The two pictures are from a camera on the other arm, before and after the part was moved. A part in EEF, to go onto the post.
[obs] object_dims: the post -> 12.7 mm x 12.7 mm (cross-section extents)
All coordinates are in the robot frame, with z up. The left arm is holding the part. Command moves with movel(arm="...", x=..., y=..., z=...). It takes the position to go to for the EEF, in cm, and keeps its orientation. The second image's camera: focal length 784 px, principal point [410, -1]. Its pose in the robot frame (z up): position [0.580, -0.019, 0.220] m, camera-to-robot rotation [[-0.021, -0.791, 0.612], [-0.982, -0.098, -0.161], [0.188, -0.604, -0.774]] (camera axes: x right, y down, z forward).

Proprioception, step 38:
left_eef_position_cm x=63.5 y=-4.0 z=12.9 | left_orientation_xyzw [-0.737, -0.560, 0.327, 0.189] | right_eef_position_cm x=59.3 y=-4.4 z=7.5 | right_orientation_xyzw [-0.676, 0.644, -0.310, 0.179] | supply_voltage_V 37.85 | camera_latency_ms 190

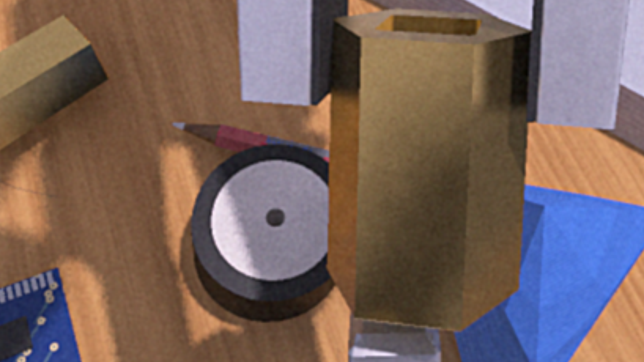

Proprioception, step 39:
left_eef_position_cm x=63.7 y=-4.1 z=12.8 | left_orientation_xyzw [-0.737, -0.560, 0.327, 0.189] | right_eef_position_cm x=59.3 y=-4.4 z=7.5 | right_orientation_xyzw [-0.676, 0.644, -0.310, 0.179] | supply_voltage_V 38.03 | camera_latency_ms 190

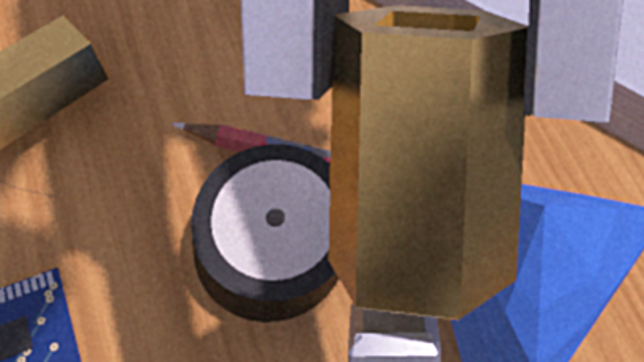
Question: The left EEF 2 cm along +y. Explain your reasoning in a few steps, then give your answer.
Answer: Now at x=63.7 y=-4.1 z=12.8
Move by x=0.0 y=2.0 z=0.0
x: 63.7 + 0.0 = 63.7
y: -4.1 + 2.0 = -2.1
z: 12.8 + 0.0 = 12.8
Answer: movel(arm="left", x=63.7, y=-2.1, z=12.8)

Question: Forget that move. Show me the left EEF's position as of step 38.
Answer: x=63.5 y=-4.0 z=12.9

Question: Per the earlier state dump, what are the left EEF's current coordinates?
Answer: x=63.7 y=-4.1 z=12.8

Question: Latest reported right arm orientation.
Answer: [-0.676, 0.644, -0.310, 0.179]
